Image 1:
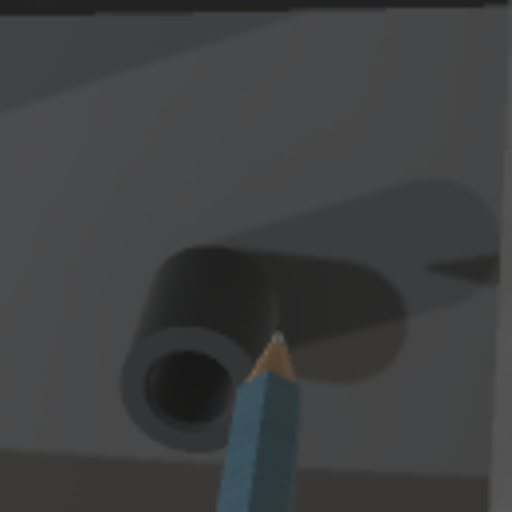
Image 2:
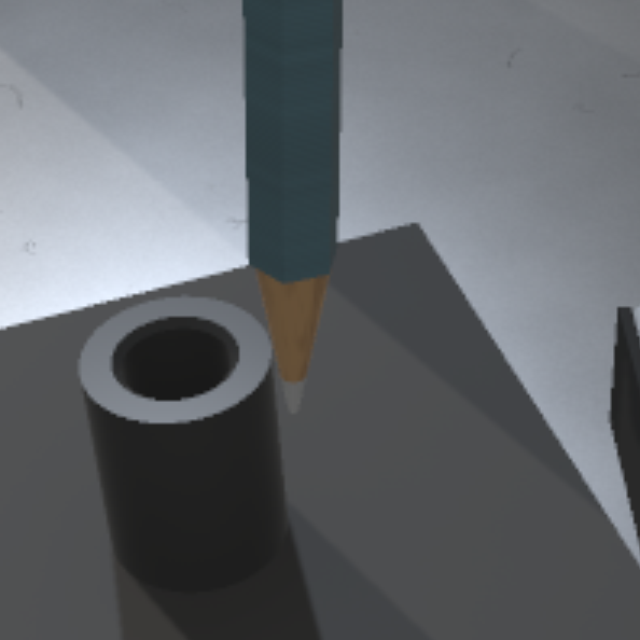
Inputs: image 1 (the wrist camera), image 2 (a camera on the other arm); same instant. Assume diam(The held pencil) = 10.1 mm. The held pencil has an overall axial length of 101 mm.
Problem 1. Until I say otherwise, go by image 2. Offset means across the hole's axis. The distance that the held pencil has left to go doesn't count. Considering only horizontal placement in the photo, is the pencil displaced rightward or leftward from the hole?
It's displaced rightward.
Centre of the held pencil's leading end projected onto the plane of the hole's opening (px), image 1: (279, 334)
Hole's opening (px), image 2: (175, 357)
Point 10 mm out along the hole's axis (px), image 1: (183, 424)
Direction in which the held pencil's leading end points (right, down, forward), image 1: [0.04, -0.58, 0.81]
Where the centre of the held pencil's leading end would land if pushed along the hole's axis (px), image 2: (293, 411)
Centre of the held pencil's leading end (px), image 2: (293, 410)

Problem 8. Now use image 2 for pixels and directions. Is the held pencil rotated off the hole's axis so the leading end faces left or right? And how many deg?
4 degrees left

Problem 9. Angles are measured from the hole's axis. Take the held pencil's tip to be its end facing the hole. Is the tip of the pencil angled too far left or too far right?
Too far left

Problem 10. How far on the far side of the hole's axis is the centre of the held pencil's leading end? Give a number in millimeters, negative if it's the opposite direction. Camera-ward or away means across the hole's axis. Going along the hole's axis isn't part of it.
-11.9

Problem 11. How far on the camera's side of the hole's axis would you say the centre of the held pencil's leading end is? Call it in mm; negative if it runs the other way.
11.9
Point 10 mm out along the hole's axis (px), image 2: (166, 291)
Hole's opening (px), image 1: (191, 391)
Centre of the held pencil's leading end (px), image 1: (279, 334)

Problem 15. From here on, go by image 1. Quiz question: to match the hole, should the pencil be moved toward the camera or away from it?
Away from it

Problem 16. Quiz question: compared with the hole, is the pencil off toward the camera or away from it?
Toward it
